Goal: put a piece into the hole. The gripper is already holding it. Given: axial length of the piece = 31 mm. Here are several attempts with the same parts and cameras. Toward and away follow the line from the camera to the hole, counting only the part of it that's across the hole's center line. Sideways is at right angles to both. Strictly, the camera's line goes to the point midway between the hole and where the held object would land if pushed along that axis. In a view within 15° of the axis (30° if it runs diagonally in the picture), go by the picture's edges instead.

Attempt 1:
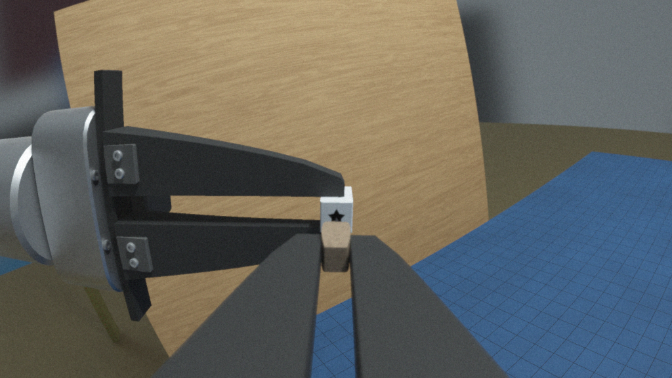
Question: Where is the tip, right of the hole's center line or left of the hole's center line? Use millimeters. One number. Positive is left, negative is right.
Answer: 0
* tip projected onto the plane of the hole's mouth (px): [336, 217]
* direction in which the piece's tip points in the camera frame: [0.01, -0.26, 0.96]

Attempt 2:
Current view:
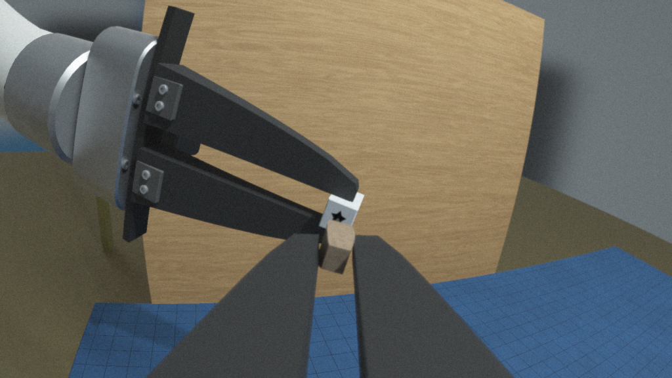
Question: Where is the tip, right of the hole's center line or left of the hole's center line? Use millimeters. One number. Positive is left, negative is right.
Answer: -1
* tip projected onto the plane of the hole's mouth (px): [341, 214]
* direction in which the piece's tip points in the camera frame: [0.01, -0.26, 0.96]
